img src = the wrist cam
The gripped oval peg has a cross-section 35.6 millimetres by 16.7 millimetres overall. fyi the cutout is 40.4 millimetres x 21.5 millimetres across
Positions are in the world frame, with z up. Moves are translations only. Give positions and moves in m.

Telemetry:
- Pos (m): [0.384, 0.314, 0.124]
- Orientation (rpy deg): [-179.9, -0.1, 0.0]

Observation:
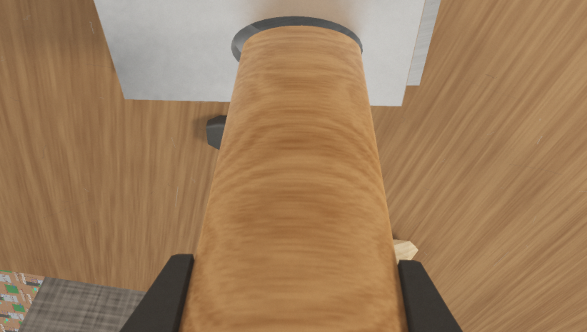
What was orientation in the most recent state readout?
[-179.9, -0.1, 0.0]
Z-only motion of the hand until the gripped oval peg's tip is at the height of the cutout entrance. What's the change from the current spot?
[0.000, 0.000, -0.003]
